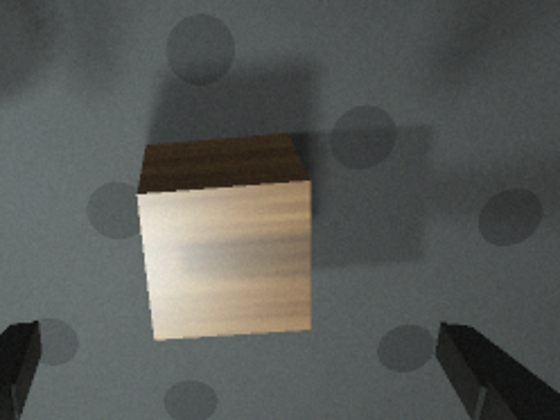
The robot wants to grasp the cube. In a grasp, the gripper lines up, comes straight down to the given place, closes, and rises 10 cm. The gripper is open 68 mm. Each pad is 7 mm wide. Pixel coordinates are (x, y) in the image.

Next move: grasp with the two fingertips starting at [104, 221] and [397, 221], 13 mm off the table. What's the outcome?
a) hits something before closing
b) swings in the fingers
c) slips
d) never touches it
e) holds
e
